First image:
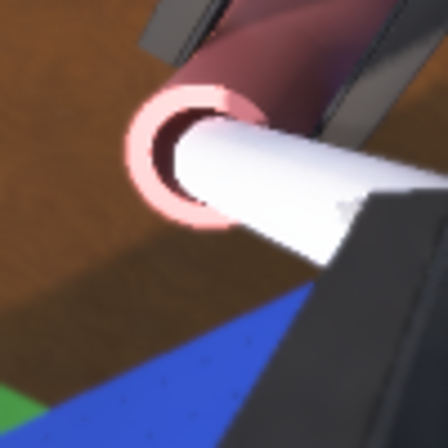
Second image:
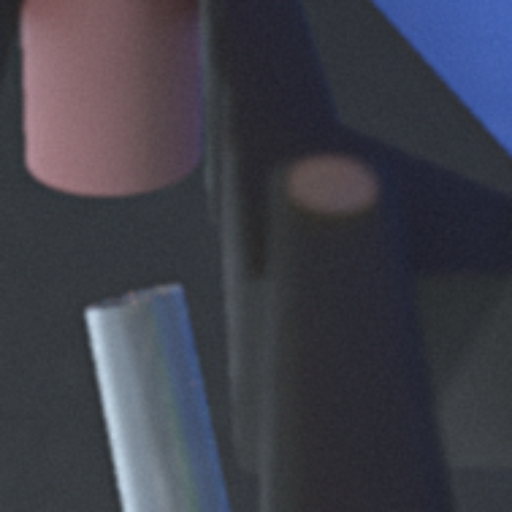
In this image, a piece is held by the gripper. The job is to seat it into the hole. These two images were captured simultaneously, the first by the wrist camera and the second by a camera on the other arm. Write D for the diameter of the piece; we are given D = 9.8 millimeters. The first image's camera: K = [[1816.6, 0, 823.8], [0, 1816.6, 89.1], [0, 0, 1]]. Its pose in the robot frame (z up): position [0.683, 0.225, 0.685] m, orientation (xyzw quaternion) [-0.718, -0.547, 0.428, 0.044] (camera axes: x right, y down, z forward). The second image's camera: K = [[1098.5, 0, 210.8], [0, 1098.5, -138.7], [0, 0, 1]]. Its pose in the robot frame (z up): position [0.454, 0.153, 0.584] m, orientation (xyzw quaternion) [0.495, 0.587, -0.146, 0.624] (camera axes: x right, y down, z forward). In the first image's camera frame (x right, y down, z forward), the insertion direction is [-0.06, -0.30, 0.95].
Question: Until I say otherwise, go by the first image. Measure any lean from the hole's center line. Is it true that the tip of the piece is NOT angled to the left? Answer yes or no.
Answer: no
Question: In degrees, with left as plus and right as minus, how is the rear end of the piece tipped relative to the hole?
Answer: -25°
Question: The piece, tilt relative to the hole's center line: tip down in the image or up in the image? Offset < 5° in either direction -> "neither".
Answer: Down
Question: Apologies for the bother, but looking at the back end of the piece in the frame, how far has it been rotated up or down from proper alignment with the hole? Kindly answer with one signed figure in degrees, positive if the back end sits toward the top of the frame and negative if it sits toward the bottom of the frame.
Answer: +13°
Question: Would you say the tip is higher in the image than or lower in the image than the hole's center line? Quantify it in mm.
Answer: 4.0 mm higher
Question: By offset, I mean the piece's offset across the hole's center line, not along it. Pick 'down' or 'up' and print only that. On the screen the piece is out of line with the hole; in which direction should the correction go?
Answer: down
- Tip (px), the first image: (219, 160)
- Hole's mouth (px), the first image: (204, 156)
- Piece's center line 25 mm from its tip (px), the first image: (264, 177)
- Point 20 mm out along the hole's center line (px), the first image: (155, 218)
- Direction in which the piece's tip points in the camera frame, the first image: [-0.47, -0.04, 0.88]
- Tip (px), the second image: (134, 297)
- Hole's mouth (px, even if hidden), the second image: (114, 153)
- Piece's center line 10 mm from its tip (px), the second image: (155, 402)
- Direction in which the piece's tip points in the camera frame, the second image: [-0.23, -0.94, 0.26]
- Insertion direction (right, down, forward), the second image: [0.00, -0.98, -0.18]
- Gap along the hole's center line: 12.7 mm
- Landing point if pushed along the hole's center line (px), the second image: (133, 181)
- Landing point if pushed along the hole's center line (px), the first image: (247, 124)
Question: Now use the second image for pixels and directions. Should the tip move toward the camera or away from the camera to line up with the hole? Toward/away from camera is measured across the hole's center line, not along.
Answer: Away
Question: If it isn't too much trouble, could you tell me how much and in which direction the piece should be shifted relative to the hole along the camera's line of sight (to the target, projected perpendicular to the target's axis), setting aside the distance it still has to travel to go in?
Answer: 6.5 mm away from the camera
